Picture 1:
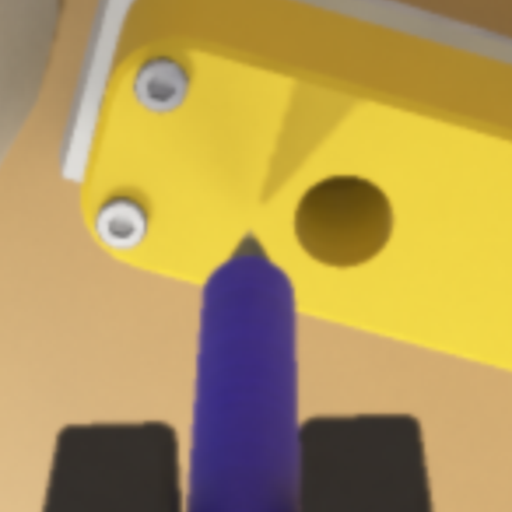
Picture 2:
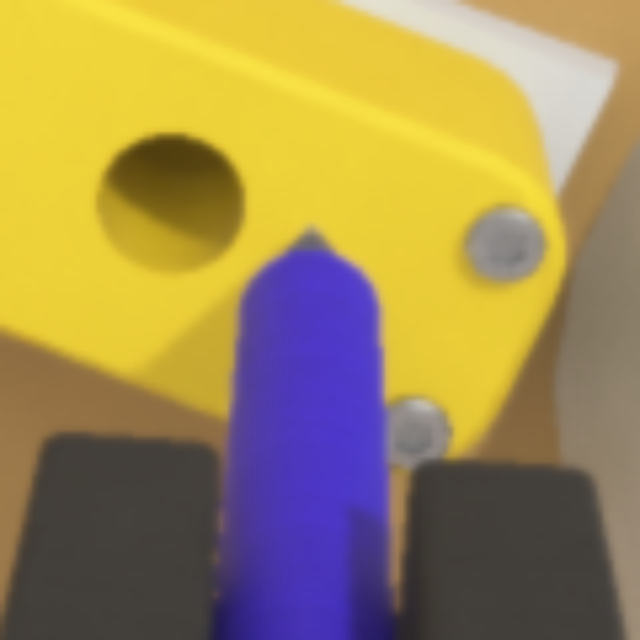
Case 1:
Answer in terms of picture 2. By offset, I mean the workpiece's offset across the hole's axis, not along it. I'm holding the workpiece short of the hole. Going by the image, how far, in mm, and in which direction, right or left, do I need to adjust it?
10.4 mm, left
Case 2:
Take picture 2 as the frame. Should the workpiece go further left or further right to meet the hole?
left
